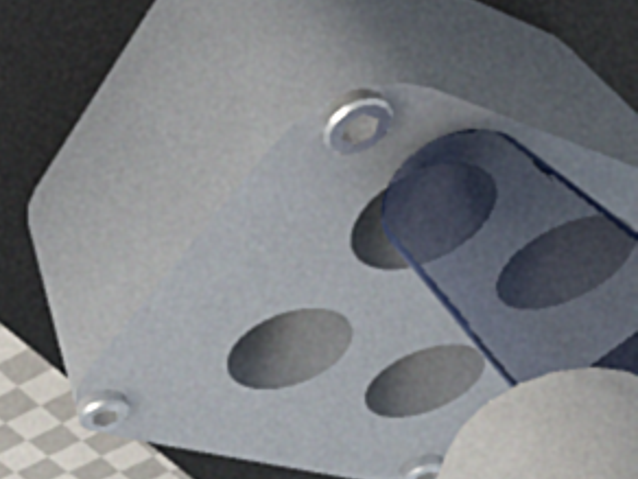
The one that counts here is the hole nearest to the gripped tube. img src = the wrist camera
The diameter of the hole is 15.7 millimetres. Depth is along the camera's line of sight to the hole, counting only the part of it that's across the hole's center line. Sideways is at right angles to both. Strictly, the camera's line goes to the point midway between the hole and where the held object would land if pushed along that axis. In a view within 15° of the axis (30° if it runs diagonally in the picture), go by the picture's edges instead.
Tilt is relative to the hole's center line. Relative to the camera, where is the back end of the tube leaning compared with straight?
Toward the camera

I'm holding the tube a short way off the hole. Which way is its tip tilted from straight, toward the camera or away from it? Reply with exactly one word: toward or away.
away

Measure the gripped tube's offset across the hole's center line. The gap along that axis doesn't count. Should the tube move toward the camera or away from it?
away

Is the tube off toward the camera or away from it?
toward

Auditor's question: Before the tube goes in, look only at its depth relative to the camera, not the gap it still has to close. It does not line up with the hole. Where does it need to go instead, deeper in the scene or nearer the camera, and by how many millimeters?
Deeper in the scene, 6 mm

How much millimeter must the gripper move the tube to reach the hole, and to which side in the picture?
4 mm to the left

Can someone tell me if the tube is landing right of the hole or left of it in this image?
It's landing right of it.

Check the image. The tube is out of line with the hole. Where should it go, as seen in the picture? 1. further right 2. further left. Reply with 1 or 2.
2
